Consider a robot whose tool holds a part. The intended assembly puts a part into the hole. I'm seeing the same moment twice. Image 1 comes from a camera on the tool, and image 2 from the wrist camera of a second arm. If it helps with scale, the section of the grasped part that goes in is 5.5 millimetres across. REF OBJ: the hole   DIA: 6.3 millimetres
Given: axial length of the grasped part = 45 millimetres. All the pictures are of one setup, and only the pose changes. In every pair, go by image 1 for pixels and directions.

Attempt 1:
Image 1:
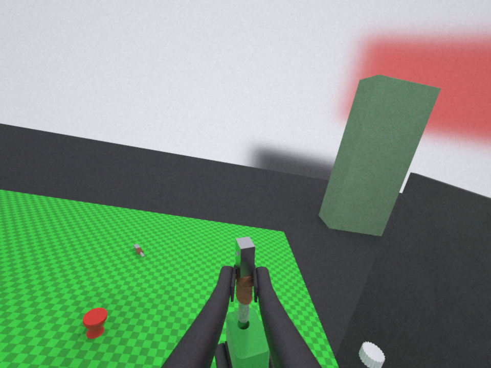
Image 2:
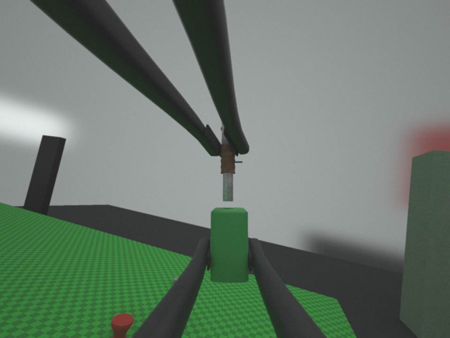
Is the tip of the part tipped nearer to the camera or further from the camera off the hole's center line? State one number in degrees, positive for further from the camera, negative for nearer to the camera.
0

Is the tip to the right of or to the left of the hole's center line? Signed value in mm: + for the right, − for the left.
0.0
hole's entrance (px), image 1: [243, 323]
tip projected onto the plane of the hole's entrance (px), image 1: [243, 323]
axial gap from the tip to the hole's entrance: 3.7 mm

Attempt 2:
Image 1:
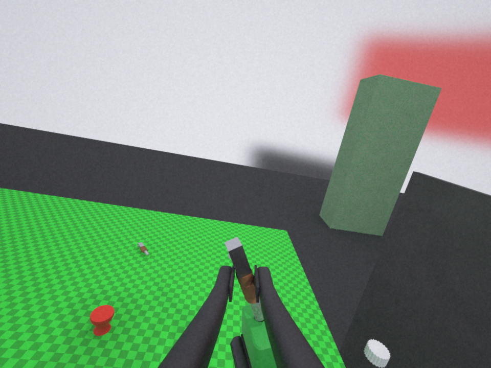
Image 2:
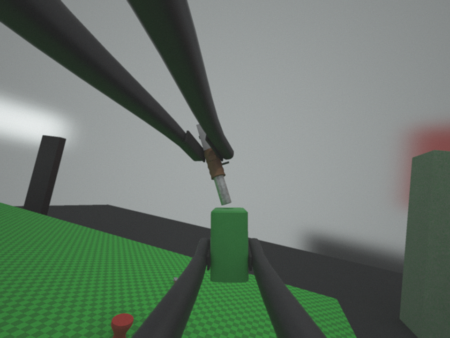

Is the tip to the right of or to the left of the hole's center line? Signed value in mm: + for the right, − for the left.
0.2
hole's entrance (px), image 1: [259, 316]
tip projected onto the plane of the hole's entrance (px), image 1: [260, 320]
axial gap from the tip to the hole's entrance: 2.4 mm

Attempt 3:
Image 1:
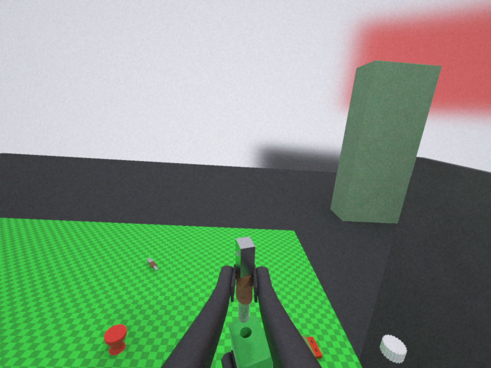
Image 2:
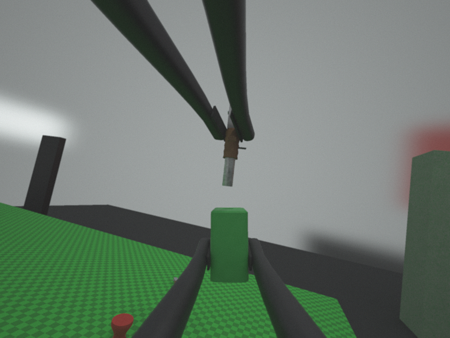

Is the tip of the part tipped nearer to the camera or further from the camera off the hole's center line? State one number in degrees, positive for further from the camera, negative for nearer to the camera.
1
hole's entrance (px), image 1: [245, 332]
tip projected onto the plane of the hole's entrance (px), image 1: [245, 334]
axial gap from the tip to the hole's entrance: 11.5 mm

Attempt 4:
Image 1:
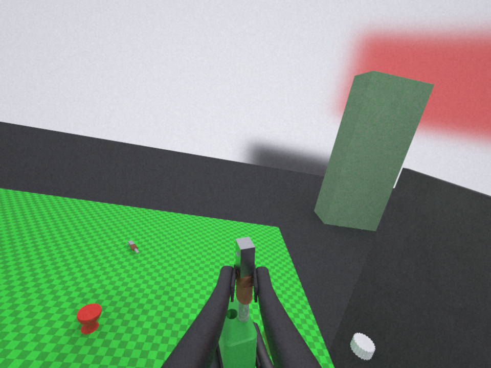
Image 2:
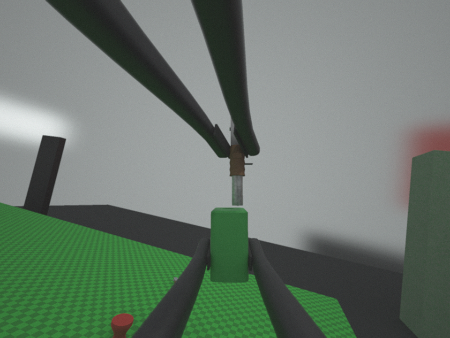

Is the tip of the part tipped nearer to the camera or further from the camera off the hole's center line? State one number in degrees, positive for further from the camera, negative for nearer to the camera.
0

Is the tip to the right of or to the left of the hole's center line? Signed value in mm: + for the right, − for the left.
6.1
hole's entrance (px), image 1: [231, 313]
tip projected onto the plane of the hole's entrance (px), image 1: [243, 320]
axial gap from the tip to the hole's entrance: 1.8 mm
